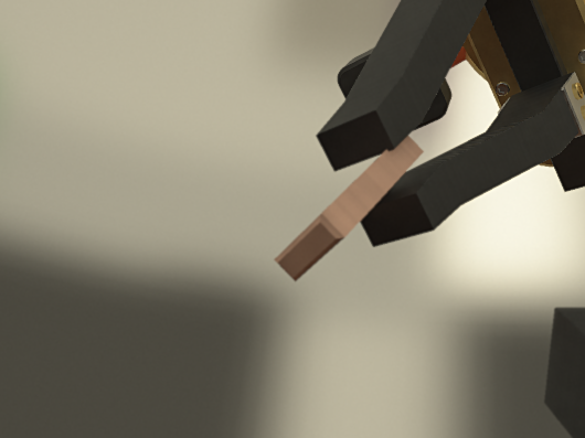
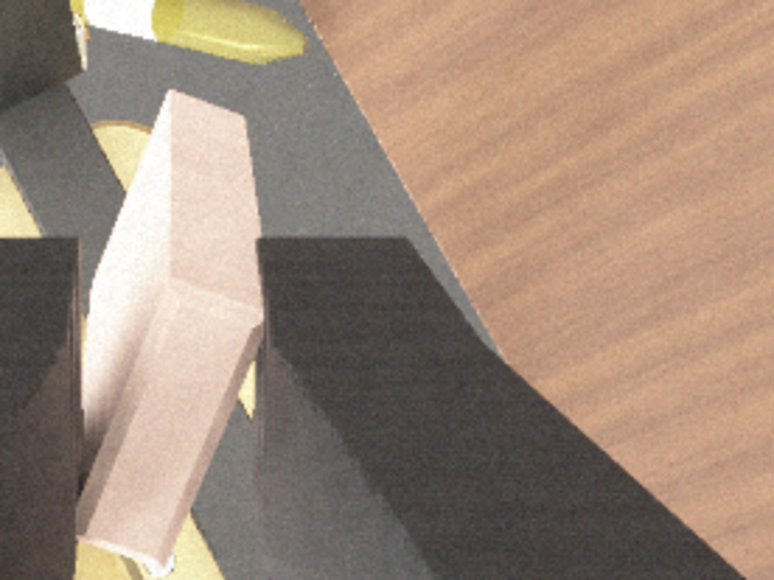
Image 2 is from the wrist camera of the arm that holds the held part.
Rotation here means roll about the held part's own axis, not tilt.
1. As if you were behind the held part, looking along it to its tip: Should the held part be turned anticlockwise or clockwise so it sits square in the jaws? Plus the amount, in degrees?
Anticlockwise, 21°
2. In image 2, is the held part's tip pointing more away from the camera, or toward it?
Away
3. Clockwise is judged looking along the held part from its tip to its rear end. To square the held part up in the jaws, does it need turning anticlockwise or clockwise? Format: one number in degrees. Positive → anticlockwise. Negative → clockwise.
-21
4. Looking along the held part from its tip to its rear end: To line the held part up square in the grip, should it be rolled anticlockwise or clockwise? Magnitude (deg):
Clockwise, 21°
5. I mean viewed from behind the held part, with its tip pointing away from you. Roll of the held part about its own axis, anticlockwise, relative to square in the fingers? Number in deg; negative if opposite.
-21
